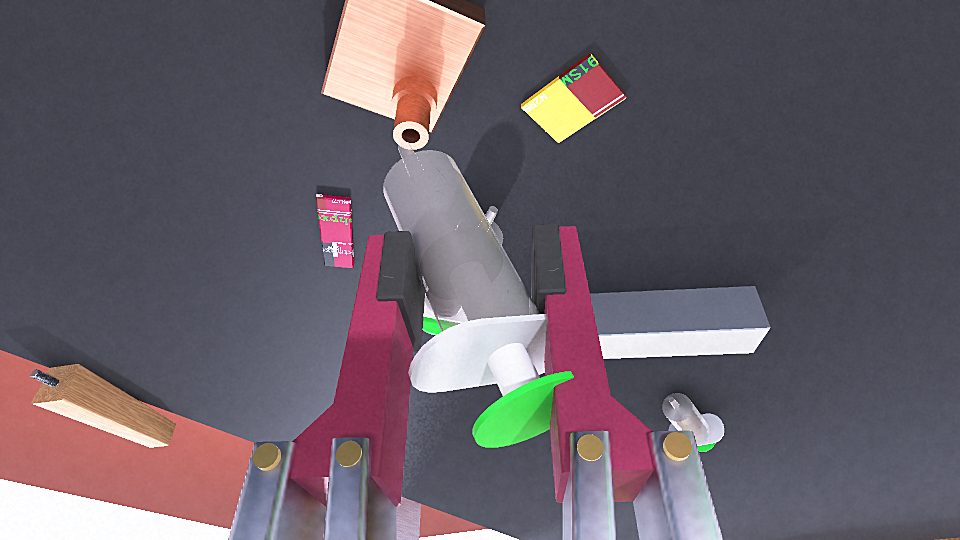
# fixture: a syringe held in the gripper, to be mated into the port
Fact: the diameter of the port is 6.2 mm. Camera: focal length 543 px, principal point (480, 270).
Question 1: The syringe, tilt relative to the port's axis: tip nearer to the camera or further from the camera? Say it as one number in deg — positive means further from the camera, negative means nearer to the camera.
+6
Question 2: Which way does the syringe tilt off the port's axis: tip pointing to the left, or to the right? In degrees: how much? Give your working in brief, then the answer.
Tip at (404, 146)
50 mm back along its center line: (462, 266)
If it were straight, that would be at (388, 281)
The difference has a component of 72.3 px to the right
At about 4.01 px/mm, that's 72.3 / 4.01 = 18.0 mm
Its tail end leans asin(18.0 / 50) = 21° that way, so its tip points to the left
Final answer: 21° left
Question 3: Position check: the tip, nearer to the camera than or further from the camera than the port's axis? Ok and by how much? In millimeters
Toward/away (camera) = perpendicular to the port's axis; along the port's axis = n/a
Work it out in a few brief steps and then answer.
Tip at (404, 146), port at (410, 135)
Gap along the axis ≈ 14.5 mm
Pushed straight in, it lands at (407, 116)
Its miss has a component of 18.6 px nearer to the camera
Scale that way ≈ 2.45 px/mm
Offset = 18.6 / 2.45 = 7.6 mm
Final answer: 7.6 mm nearer
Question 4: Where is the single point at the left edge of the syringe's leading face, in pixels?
(397, 147)
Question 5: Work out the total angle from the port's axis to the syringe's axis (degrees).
22
